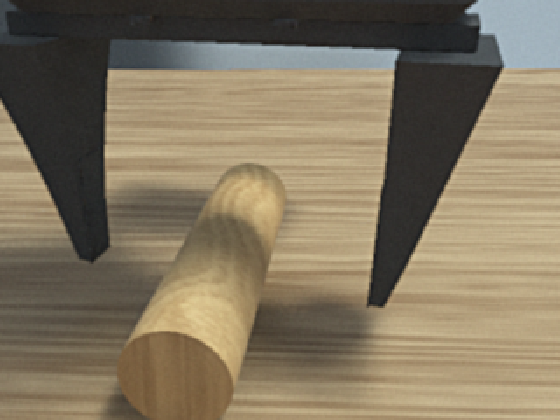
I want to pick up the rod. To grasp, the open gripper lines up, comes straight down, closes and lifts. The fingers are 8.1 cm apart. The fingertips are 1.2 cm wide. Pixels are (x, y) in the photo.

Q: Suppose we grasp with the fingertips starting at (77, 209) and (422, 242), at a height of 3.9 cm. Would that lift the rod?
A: No.
